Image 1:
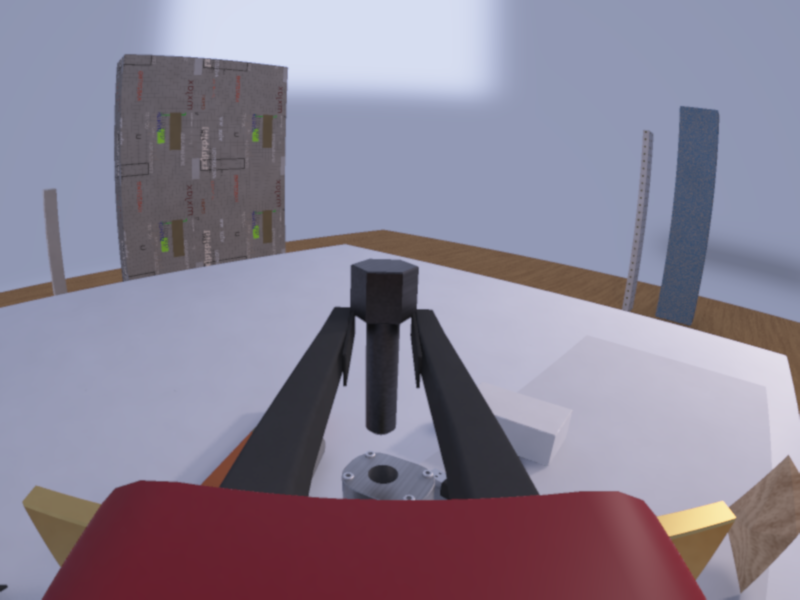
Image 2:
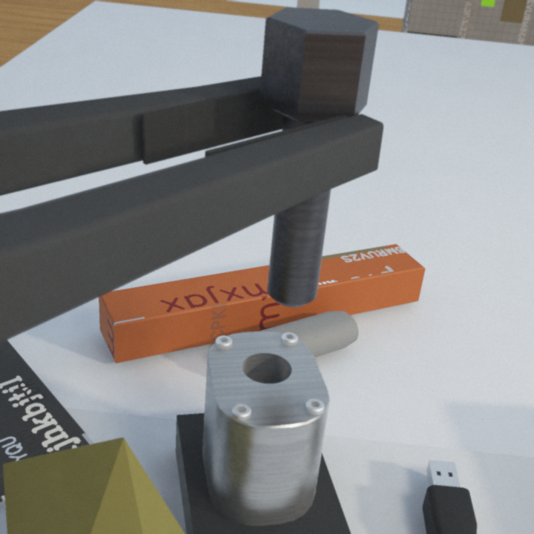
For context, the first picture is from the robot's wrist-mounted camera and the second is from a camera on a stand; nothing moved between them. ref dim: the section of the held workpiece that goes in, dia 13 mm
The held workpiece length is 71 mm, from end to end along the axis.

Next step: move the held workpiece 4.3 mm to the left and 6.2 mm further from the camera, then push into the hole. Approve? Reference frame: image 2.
Not yet. That move goes the wrong way. Shift the held workpiece 4.3 mm to the left and 6.2 mm nearer to the camera. Then slide it straight in.
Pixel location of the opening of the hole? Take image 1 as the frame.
(383, 474)
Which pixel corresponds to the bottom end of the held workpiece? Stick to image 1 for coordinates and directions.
(380, 429)
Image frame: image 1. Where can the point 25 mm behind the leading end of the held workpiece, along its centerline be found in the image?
(381, 377)
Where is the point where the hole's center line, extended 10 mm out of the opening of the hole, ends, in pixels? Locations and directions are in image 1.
(383, 456)
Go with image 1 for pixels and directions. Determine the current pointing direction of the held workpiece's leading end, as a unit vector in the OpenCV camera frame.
[-0.04, 0.95, 0.30]
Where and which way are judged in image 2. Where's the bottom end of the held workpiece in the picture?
(291, 297)
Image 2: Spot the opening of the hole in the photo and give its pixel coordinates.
(267, 367)
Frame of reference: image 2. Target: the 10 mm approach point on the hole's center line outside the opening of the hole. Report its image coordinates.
(270, 337)
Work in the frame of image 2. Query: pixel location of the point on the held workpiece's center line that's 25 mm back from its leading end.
(301, 211)
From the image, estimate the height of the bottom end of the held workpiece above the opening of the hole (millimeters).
18.8 mm
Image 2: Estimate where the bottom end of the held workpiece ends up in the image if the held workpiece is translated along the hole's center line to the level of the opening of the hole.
(284, 355)
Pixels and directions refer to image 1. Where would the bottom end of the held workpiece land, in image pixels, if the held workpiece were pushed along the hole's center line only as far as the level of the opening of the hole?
(380, 463)
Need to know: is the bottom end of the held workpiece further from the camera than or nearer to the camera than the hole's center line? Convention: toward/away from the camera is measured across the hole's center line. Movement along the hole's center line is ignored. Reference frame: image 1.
further
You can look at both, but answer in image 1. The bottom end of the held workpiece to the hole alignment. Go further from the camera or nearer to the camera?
nearer
